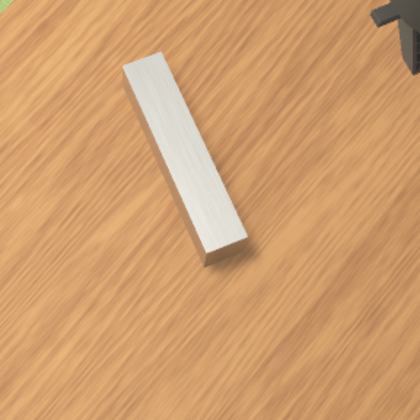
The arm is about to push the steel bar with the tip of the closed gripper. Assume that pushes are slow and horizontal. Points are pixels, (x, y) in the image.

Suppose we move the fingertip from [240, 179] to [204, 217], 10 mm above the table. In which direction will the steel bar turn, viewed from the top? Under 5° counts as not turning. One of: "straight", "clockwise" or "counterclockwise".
clockwise
